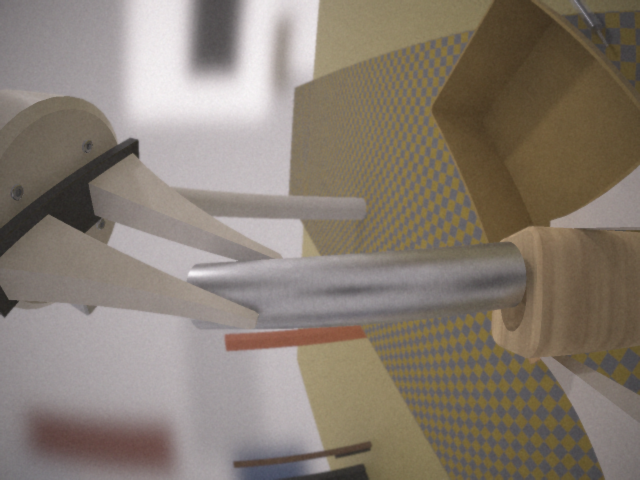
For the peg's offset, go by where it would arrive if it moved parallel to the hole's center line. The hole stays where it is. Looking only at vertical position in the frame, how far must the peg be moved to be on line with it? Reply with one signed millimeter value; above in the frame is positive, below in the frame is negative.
-7.0 mm
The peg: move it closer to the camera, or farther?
Farther
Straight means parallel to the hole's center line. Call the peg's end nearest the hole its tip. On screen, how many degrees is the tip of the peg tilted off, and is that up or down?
6.8°, up
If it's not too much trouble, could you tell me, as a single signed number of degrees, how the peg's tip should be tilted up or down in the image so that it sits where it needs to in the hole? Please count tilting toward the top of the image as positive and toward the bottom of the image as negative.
-6.8°
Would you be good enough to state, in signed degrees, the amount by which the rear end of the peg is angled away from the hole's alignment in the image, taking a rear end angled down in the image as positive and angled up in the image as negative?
+6.8°
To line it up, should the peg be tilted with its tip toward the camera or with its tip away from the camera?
Tilt it 7.2° with its tip toward the camera.
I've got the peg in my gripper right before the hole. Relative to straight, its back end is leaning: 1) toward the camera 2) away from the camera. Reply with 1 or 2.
1
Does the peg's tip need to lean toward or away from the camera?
It needs to lean toward the camera.
